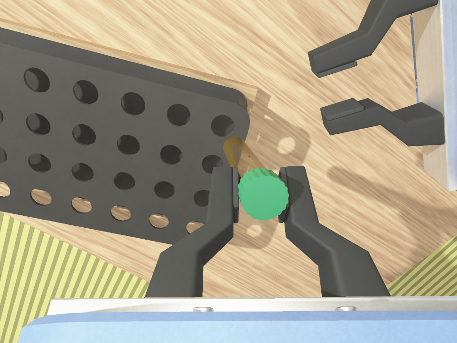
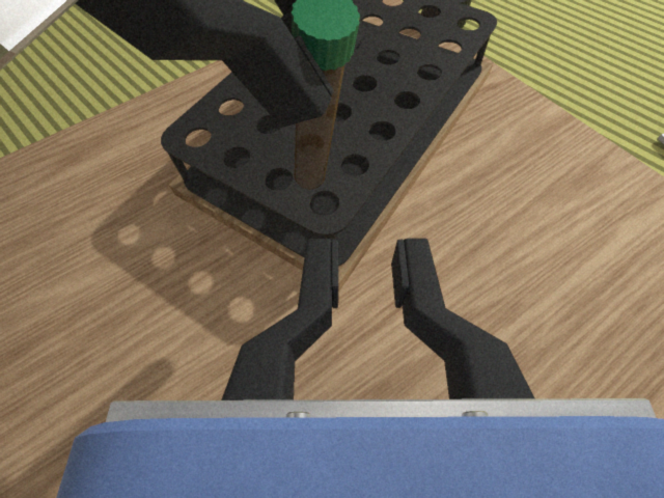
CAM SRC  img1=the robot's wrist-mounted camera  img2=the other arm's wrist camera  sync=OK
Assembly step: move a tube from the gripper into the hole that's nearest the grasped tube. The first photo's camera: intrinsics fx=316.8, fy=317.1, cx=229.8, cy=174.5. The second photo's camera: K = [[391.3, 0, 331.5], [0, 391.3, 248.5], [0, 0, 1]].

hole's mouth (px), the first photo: (222, 126)
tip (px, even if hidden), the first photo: (234, 147)
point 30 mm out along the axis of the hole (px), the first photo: (221, 145)
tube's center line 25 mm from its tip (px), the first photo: (241, 159)
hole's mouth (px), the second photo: (324, 202)
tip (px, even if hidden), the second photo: (309, 176)
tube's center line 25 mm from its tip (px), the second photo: (313, 141)
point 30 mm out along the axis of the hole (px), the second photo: (320, 159)
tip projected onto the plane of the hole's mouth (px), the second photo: (314, 213)
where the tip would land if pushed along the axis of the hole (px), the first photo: (233, 130)

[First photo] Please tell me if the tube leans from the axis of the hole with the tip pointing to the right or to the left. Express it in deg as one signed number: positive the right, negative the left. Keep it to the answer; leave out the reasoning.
-7

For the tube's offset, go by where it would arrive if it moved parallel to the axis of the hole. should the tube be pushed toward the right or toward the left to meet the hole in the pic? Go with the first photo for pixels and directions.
toward the left

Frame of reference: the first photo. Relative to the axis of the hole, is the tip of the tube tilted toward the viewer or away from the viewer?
away

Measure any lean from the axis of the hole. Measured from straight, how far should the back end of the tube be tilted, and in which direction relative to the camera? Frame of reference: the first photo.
11°, away from the camera

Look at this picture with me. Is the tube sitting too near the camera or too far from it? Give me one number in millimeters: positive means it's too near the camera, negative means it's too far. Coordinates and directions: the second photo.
+5.2 mm

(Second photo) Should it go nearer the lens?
No

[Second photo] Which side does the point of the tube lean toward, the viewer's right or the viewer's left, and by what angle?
The viewer's left, 7°

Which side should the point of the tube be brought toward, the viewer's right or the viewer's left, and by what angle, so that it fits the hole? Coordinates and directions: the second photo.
The viewer's right, 7°

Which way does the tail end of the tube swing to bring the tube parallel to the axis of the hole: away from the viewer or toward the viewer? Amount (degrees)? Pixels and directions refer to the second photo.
away, 11°

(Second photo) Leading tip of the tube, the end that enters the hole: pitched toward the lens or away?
Away
